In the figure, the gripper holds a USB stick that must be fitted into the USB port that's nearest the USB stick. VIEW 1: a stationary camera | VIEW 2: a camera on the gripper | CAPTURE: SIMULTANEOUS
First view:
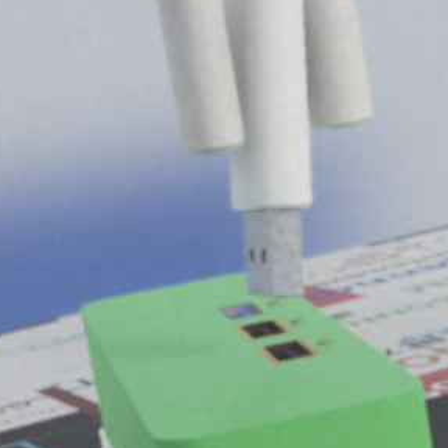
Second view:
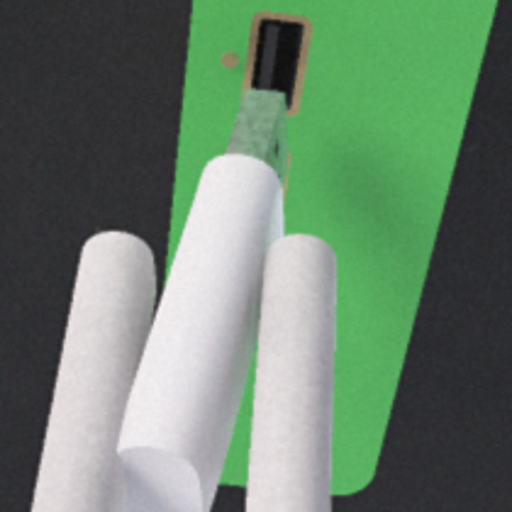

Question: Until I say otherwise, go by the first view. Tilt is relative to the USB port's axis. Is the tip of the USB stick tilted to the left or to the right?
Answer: The tip is tilted to the left.

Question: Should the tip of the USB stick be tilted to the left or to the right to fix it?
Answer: The tip should be tilted to the right.

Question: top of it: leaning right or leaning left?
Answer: right

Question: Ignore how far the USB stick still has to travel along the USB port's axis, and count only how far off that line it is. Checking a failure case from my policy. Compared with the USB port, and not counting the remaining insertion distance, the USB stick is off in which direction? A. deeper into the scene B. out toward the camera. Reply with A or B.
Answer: A

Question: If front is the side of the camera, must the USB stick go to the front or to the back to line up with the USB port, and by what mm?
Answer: To the front, 3.6 mm.

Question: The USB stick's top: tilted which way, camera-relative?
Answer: Away from the camera.

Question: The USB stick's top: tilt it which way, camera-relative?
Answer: Toward the camera.

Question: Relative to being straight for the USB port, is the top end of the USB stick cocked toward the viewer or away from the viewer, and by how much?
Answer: Away from the viewer, 6.6°
